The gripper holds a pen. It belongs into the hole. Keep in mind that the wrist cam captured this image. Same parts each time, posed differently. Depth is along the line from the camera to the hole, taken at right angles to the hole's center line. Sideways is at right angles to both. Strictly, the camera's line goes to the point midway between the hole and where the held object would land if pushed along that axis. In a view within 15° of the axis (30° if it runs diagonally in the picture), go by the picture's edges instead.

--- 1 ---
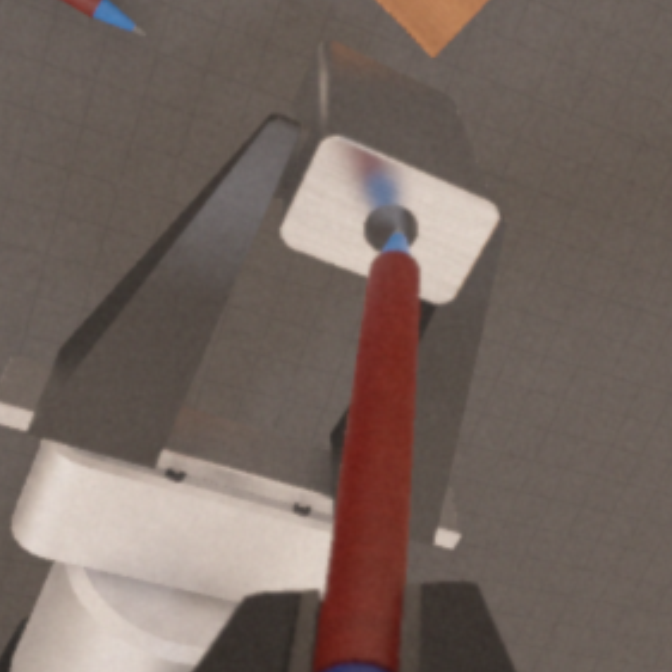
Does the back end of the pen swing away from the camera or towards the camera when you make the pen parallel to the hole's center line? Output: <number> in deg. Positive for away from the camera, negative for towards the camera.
-0.4

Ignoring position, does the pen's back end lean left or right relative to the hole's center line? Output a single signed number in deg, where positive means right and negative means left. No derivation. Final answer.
-7.1

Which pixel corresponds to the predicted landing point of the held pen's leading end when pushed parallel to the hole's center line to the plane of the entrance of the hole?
(398, 226)

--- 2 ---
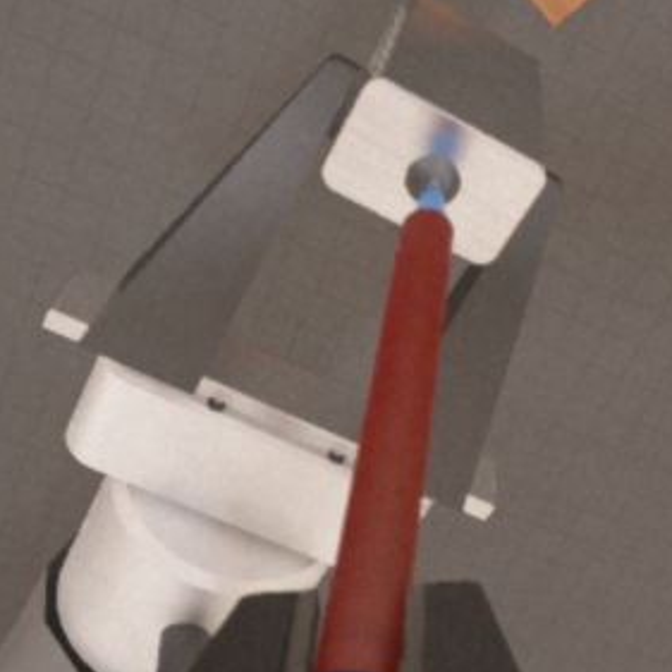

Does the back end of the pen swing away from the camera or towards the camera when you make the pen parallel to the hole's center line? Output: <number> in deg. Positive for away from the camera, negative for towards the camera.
-6.7

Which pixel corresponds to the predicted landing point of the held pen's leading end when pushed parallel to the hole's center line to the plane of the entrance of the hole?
(436, 175)

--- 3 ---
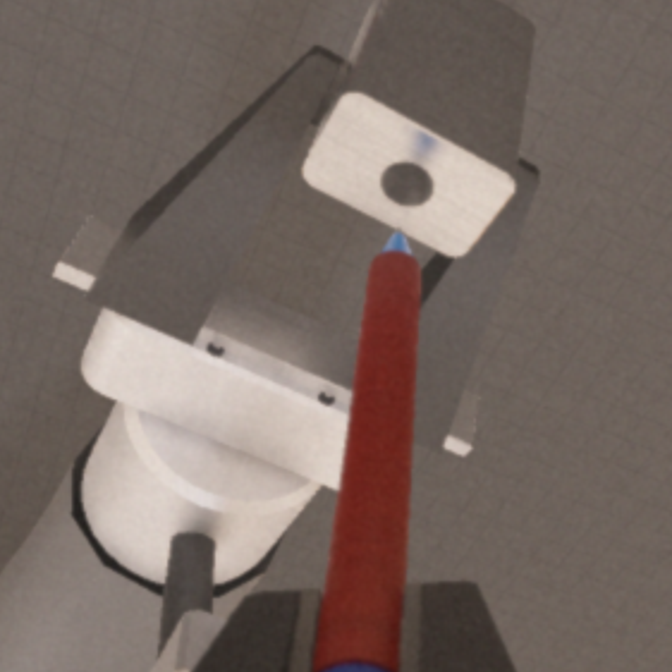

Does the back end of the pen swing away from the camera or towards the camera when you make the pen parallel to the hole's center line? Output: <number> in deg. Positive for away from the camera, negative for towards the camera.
12.7

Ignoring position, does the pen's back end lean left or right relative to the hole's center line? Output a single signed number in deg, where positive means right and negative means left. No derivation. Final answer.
4.3

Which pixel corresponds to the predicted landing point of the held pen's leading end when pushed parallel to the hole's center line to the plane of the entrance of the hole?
(406, 200)

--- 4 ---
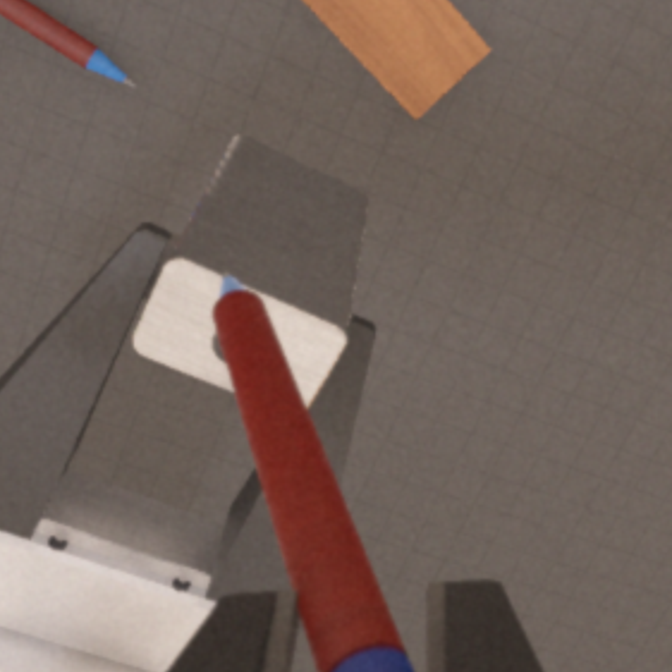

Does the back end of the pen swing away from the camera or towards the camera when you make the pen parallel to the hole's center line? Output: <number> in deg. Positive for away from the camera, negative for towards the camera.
11.2

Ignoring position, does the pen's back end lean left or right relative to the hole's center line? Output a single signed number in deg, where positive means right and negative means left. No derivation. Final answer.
16.1

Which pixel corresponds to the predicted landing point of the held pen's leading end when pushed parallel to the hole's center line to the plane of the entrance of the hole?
(226, 271)
